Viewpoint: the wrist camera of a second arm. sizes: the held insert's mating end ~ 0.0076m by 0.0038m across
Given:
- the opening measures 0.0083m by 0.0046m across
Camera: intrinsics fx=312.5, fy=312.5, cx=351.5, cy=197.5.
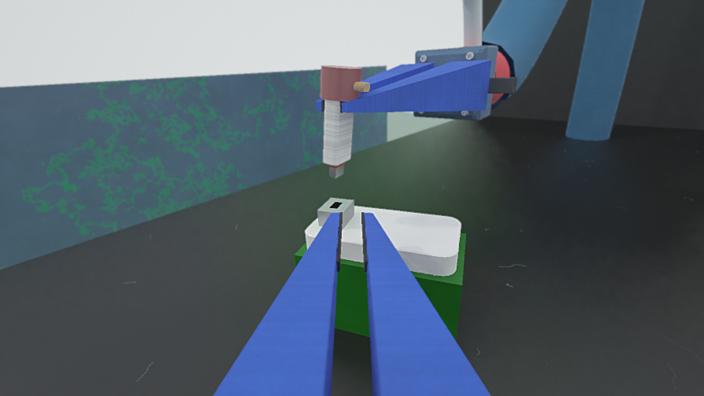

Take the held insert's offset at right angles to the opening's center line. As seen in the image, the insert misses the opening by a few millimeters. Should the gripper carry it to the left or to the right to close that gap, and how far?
To the left, 1 mm
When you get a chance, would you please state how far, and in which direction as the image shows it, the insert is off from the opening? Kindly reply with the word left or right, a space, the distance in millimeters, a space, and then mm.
right 1 mm
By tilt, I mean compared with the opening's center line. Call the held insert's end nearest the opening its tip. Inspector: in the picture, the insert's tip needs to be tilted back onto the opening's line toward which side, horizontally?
Right
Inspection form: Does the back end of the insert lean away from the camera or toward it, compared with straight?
The back end leans 3° toward the camera.
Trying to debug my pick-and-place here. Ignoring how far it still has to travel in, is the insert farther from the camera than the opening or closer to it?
Closer
